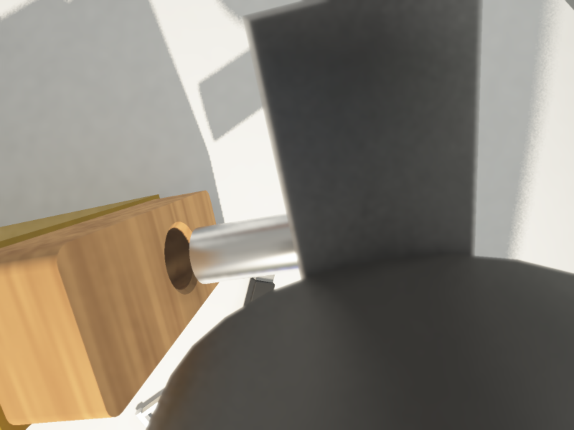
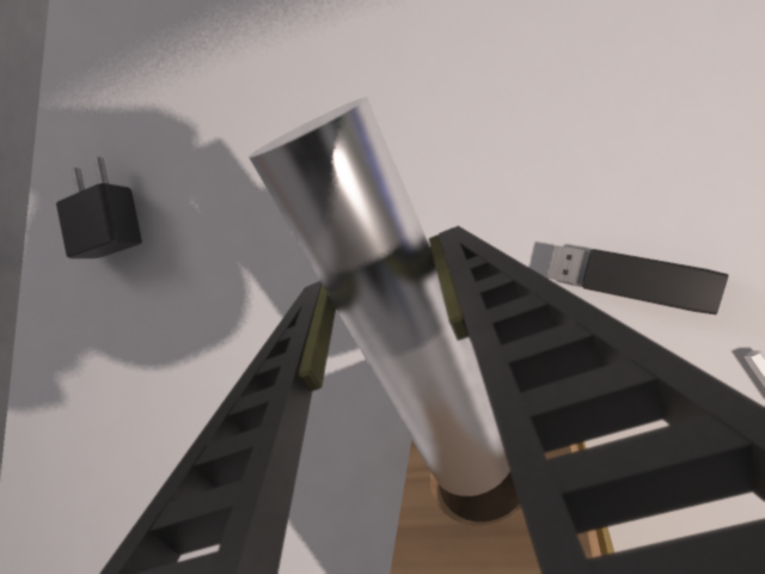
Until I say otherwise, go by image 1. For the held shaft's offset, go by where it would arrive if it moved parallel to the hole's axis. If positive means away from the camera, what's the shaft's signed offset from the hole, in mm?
-0.7 mm
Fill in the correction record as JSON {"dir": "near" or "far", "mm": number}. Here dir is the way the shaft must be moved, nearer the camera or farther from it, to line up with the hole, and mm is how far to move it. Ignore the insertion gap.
{"dir": "far", "mm": 0.7}
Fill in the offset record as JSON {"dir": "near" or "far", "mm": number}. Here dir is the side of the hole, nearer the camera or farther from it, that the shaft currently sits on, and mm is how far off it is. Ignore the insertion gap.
{"dir": "near", "mm": 0.7}
